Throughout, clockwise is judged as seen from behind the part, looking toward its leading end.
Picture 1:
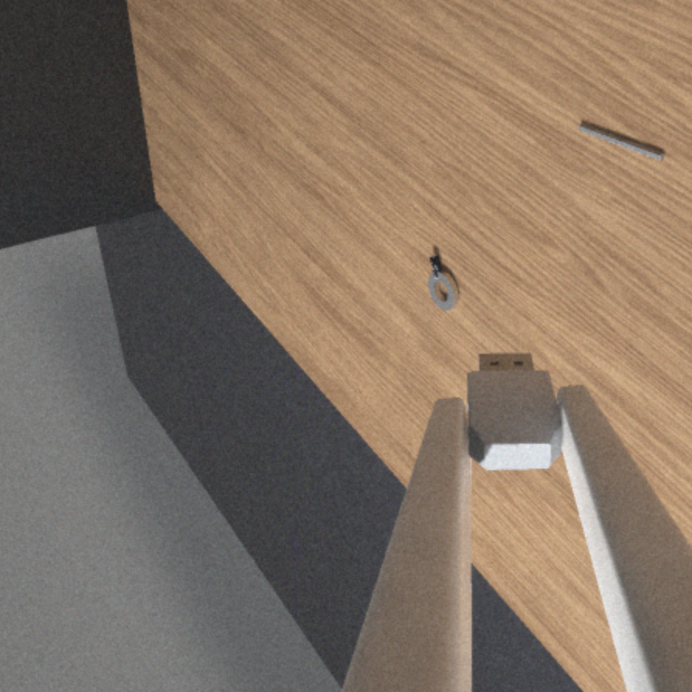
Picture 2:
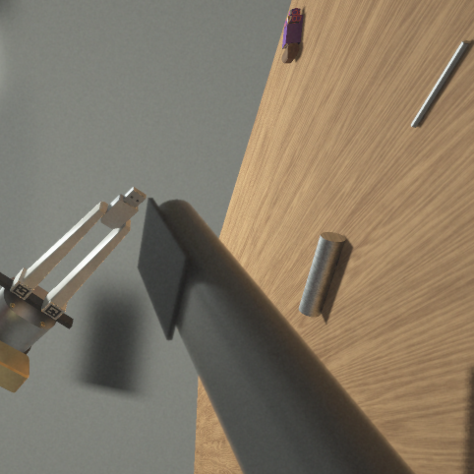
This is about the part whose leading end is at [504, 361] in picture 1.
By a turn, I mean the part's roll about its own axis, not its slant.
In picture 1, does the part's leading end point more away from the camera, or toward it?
away
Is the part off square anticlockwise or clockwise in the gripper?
clockwise
